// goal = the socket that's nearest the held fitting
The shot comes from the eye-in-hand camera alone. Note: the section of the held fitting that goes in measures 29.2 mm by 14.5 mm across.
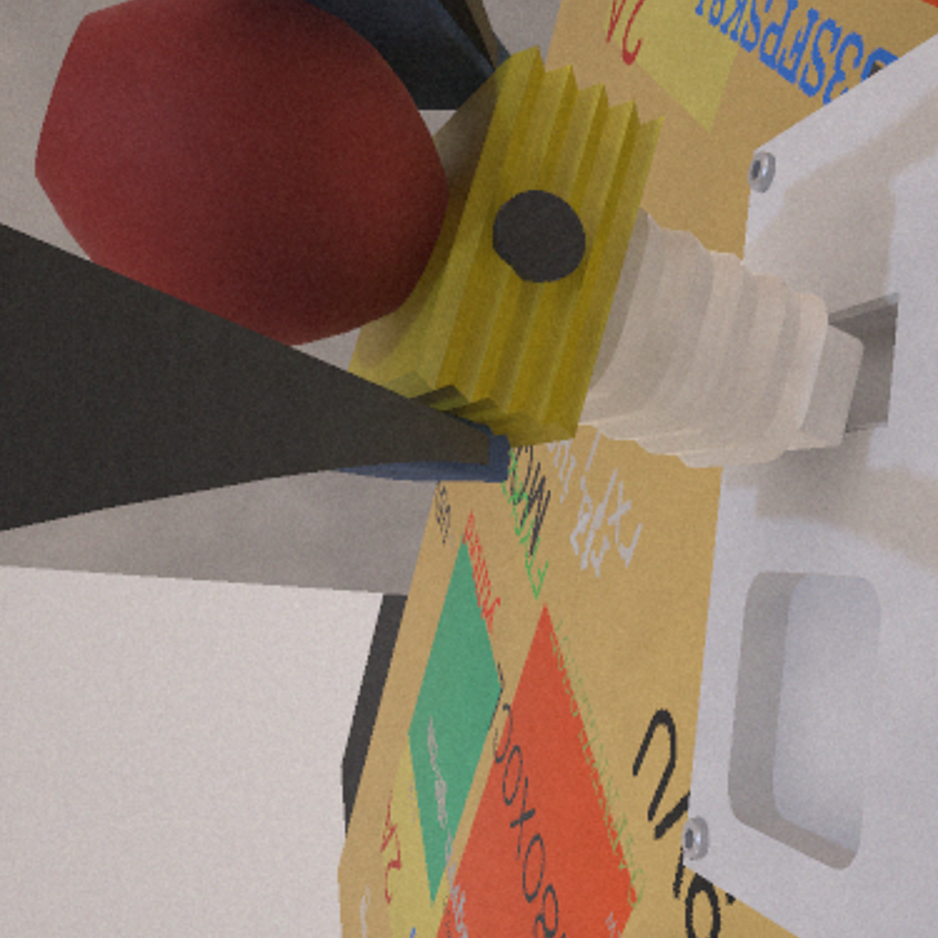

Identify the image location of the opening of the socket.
(828, 373)
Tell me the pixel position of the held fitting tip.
(794, 404)
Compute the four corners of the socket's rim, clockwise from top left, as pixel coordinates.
(781, 335), (894, 299), (883, 419), (771, 436)
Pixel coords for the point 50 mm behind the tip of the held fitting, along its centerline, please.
(441, 256)
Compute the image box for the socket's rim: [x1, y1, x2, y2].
[771, 299, 894, 436]
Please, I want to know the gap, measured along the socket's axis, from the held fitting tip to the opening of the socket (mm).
4 mm
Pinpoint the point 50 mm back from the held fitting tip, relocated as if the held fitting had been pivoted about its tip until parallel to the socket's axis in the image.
(420, 329)
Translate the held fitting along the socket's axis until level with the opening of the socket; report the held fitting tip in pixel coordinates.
(818, 409)
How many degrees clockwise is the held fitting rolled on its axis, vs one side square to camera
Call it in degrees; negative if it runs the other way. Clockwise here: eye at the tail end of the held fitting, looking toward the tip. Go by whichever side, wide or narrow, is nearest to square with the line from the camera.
-17
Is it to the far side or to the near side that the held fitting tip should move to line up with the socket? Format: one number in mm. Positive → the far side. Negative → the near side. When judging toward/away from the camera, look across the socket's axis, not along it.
-1
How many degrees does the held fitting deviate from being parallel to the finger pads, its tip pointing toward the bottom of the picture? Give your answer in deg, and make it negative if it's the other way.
14
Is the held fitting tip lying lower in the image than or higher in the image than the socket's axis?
lower
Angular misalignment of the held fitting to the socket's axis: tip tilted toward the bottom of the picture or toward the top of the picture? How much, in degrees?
down, 10 degrees
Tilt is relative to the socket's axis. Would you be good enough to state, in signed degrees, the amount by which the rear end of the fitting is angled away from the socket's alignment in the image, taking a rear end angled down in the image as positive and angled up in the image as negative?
-10°
